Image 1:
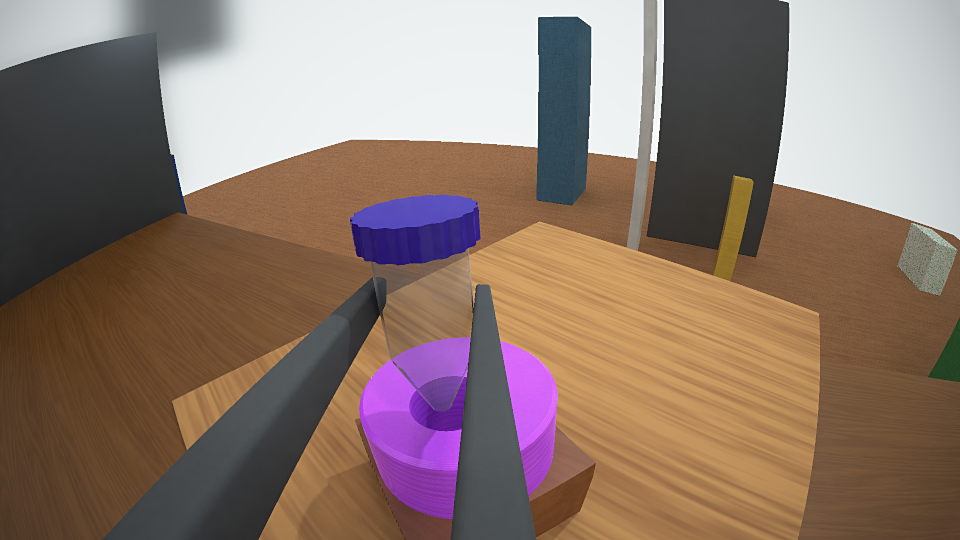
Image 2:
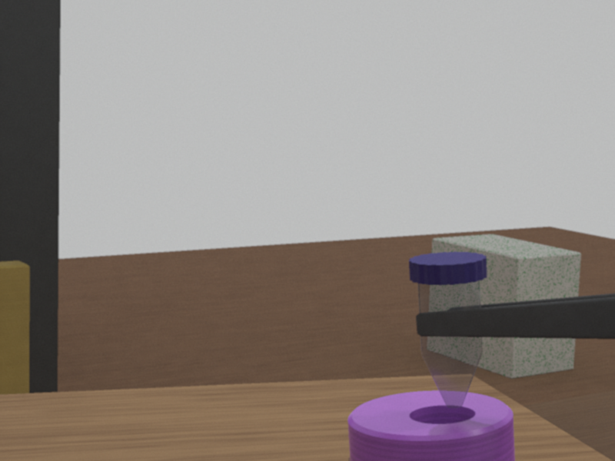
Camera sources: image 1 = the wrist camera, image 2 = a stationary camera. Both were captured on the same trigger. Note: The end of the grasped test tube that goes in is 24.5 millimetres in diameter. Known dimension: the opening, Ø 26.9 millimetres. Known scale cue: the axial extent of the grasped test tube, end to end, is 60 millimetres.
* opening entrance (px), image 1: [450, 401]
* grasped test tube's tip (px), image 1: [441, 404]
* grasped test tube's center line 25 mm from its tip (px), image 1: [431, 337]
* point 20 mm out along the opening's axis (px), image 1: [442, 352]
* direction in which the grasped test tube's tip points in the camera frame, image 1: [0.07, 0.93, 0.37]
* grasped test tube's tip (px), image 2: [454, 406]
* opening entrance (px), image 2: [442, 414]
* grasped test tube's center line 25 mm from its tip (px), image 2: [451, 345]
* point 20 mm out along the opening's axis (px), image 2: [439, 366]
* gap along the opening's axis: 4.4 mm
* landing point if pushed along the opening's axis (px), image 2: [454, 416]
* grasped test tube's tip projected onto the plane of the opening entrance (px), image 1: [443, 415]

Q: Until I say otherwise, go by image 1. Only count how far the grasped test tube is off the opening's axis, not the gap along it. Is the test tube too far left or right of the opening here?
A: left

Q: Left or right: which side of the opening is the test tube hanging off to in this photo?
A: left

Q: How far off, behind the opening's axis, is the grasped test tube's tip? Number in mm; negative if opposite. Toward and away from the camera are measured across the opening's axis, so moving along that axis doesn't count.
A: -5.9

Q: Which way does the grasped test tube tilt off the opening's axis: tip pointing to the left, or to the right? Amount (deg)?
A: 0 degrees

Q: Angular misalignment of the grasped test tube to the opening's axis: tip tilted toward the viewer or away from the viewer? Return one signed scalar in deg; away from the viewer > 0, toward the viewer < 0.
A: 0
